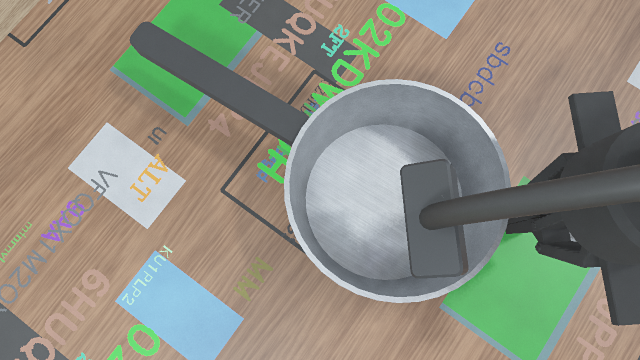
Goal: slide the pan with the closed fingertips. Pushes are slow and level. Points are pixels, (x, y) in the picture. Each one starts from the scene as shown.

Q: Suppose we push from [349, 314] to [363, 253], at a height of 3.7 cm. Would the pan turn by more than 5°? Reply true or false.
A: false

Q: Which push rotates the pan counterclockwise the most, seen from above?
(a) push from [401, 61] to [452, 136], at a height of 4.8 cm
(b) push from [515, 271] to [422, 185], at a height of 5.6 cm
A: (b)

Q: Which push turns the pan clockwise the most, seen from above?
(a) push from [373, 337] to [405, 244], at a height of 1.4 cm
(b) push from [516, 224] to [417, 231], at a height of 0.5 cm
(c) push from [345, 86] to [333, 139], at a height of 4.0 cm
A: (b)
